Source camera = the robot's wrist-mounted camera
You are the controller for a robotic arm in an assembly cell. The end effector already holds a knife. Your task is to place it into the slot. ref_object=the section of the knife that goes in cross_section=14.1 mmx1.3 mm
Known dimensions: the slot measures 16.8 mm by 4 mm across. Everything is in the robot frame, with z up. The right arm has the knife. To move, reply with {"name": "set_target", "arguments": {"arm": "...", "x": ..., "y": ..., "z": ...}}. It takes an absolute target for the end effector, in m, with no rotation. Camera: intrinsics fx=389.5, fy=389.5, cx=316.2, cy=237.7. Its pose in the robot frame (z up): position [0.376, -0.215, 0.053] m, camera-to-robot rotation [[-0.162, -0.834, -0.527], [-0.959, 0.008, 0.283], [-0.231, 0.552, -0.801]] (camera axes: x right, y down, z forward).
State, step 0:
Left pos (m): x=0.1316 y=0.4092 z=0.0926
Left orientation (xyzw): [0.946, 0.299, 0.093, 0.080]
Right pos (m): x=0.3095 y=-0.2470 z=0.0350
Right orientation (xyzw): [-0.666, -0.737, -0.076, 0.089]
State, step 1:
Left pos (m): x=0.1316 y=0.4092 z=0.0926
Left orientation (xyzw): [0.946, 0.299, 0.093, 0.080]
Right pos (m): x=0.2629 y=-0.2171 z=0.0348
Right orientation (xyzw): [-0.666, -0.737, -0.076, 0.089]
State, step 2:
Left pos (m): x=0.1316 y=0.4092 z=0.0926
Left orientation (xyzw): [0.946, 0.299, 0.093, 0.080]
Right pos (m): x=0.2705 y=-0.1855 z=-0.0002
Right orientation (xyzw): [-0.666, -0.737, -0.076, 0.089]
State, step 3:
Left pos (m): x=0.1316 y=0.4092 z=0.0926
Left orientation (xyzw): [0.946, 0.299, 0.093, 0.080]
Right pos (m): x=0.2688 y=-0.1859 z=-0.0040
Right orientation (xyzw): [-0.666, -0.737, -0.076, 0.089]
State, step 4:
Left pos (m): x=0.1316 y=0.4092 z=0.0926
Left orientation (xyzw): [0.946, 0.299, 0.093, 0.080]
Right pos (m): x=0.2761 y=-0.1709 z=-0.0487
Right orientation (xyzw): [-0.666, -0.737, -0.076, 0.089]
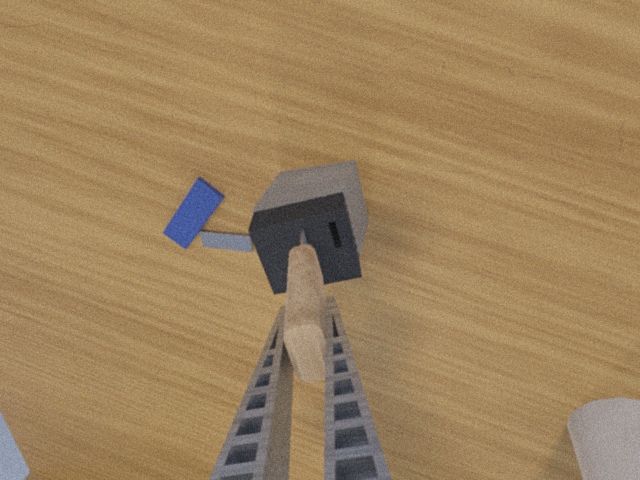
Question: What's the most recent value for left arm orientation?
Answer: [0.946, 0.299, 0.093, 0.080]

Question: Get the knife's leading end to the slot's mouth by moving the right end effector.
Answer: {"name": "set_target", "arguments": {"arm": "right", "x": 0.2750, "y": -0.1868, "z": -0.0535}}
